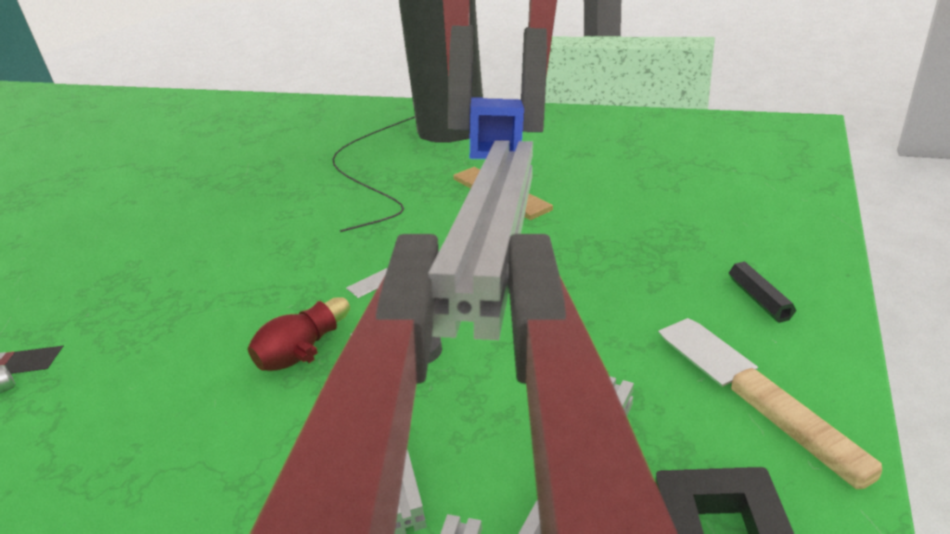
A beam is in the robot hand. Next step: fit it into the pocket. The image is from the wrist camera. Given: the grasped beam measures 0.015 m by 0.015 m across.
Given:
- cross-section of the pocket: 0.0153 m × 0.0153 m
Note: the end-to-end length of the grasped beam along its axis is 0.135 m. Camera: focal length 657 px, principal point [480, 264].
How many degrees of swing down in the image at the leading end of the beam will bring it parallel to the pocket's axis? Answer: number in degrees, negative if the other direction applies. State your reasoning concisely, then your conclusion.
Leading end at [513, 159]
50 mm back along its center line: [502, 194]
If it were straight, that would be at [520, 194]
The difference has a component of 0.4 px down in the image
At about 2.91 px/mm, that's 0.4 / 2.91 = 0.1 mm
Its tail end leans asin(0.1 / 50) = 0° that way
Answer: 0
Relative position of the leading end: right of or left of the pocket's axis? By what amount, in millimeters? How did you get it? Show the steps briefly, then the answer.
Leading end at [513, 159], pocket at [496, 133]
Gap along the axis ≈ 16.0 mm
Pushed straight in, it lands at [511, 151]
Its miss has a component of 16.0 px right
Scale that way ≈ 2.37 px/mm
Offset = 16.0 / 2.37 = 6.8 mm
Answer: right, 6.8 mm
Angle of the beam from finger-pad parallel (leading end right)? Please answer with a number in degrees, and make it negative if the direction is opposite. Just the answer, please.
7
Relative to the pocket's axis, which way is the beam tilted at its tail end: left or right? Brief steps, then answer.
Leading end at [513, 159]
50 mm back along its center line: [502, 194]
If it were straight, that would be at [520, 194]
The difference has a component of 18.5 px left
At about 3.02 px/mm, that's 18.5 / 3.02 = 6.1 mm
Its tail end leans asin(6.1 / 50) = 7° that way, so its leading end points right
Answer: left
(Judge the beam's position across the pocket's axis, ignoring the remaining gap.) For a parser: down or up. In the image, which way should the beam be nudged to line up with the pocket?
up
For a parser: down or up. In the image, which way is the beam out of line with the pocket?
down
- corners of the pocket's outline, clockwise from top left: [478, 114], [515, 115], [513, 152], [477, 151]
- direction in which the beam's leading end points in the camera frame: [0.12, -0.38, 0.92]
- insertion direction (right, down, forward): [0.00, -0.38, 0.93]
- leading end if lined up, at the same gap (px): [497, 141]
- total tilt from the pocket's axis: 7°
